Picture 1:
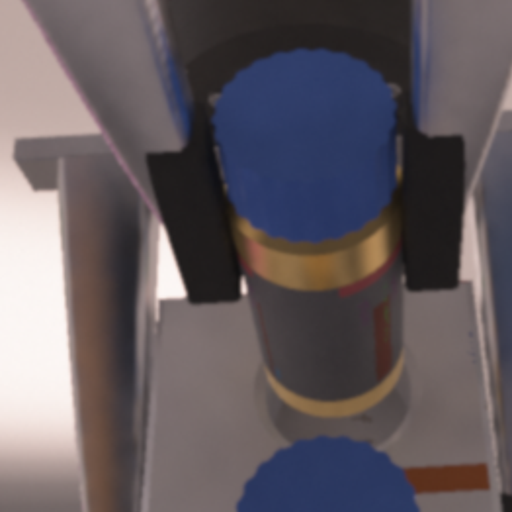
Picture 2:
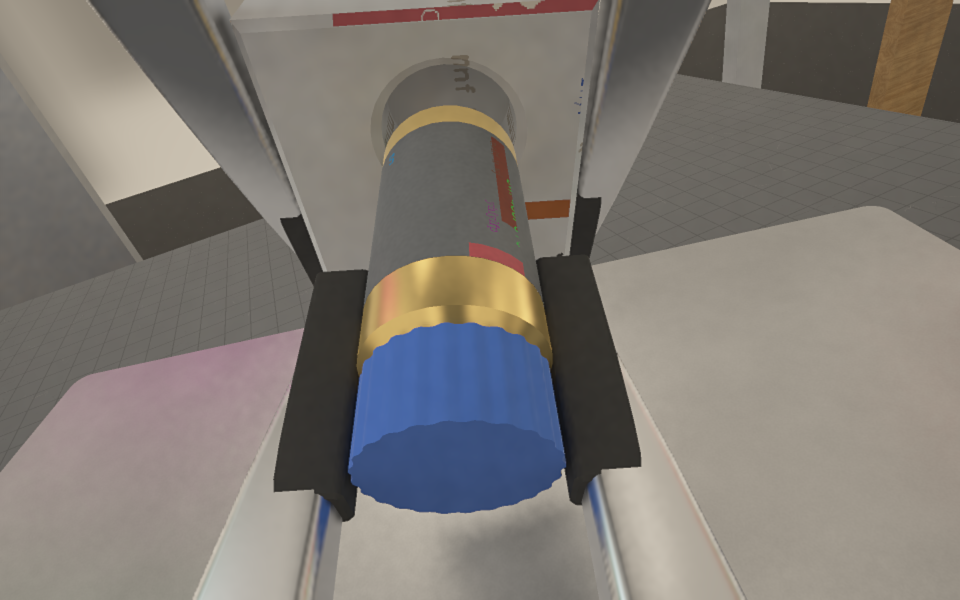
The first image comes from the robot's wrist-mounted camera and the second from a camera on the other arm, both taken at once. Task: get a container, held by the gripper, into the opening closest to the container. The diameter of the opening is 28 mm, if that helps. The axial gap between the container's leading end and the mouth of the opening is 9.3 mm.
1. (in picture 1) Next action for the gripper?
It's lined up and straight, so push it straight in.
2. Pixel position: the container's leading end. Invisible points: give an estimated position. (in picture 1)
(334, 360)
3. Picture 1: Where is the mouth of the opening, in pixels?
(337, 386)
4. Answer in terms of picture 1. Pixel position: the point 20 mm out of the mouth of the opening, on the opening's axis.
(330, 328)
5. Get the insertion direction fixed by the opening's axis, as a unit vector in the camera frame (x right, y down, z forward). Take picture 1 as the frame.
[0.03, 0.54, 0.84]
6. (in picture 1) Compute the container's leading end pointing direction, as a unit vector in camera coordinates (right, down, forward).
[0.03, 0.54, 0.84]
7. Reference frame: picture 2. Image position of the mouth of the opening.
(449, 137)
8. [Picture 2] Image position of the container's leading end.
(450, 162)
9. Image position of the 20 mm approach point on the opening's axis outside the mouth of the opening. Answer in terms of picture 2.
(451, 196)
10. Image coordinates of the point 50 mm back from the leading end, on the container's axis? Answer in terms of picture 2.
(456, 382)
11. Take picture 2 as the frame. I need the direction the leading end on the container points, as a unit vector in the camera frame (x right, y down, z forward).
[-0.05, -0.74, 0.67]
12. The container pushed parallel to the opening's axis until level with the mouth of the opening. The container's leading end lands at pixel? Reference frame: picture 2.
(449, 137)
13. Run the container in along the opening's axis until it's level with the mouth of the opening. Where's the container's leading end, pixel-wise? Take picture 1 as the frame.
(337, 386)
